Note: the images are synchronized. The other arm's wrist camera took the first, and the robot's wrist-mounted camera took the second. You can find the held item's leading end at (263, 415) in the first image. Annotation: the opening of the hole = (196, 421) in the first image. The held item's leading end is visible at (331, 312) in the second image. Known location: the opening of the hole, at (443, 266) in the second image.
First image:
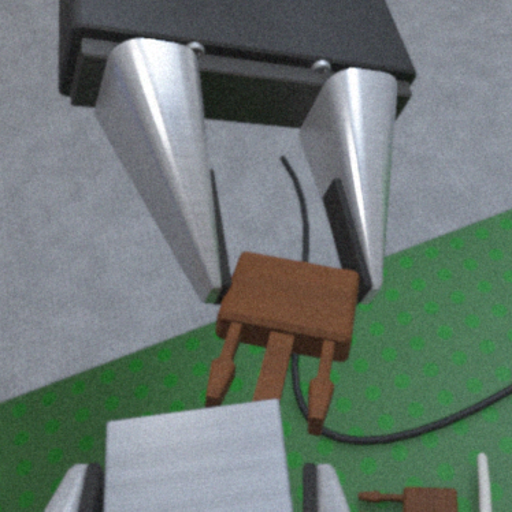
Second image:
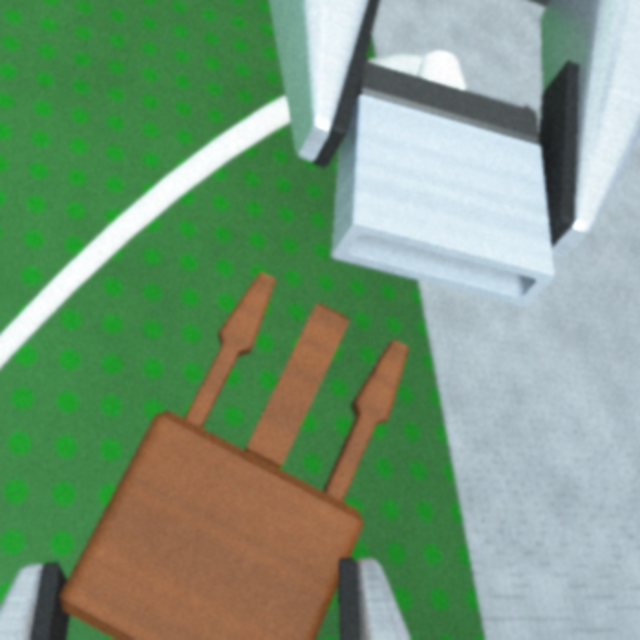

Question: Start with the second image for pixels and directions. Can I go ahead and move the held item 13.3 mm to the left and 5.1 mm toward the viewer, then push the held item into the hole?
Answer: Not yet. That move goes the wrong way. Tilt the held item's tail end 22° to the right and 14° toward the viewer, pivoting on its leading end. Turn it 7° clockwise, as seen from its tail end. Move the held item 13.3 mm to the right and 5.1 mm toward the viewer. Then push it straight in.
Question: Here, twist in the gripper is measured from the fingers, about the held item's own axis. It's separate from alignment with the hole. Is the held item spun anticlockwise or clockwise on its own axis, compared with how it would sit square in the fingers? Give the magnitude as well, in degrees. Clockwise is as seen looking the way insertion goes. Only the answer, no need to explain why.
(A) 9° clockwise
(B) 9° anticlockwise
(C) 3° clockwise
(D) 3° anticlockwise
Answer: A
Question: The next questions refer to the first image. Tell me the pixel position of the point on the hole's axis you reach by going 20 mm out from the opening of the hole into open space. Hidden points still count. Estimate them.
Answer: (190, 309)
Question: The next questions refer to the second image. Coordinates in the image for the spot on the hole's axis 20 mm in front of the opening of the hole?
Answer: (446, 424)
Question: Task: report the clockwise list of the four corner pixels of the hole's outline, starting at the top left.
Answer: (360, 233), (539, 279), (520, 298), (346, 253)
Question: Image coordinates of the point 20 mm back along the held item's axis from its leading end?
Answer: (258, 467)
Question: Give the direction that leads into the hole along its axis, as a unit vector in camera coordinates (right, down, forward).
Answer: [0.08, -0.74, 0.67]
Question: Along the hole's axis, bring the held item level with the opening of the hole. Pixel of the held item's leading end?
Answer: (333, 286)
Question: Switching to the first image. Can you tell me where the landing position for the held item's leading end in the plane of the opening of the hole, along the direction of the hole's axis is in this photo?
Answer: (265, 438)
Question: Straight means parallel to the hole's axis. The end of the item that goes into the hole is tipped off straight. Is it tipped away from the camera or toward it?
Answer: toward
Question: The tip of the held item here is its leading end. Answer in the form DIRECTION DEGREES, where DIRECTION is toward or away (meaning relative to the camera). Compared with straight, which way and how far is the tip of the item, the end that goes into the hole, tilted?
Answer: toward 21
